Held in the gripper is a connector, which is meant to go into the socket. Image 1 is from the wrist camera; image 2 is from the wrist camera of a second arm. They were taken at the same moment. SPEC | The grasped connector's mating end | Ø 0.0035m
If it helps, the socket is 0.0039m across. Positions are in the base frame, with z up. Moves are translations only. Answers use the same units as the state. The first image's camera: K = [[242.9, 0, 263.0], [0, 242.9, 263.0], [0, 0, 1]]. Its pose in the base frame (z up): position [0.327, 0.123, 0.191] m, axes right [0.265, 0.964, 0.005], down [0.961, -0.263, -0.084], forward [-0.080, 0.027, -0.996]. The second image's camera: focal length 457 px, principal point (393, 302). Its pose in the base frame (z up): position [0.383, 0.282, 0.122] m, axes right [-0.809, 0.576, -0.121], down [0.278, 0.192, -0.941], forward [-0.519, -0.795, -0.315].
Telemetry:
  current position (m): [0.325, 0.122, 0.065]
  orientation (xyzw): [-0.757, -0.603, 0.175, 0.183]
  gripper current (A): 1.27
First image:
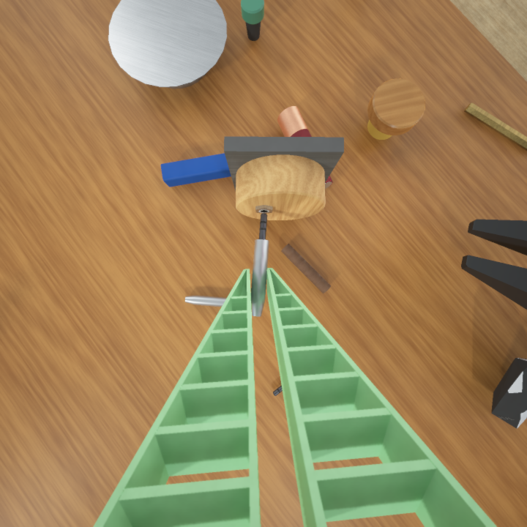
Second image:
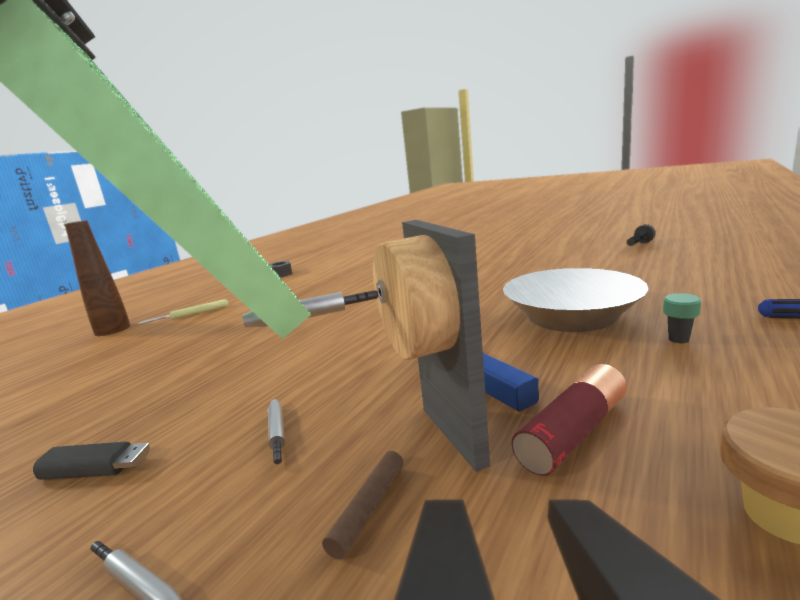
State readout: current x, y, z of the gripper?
[0.325, 0.122, 0.065]
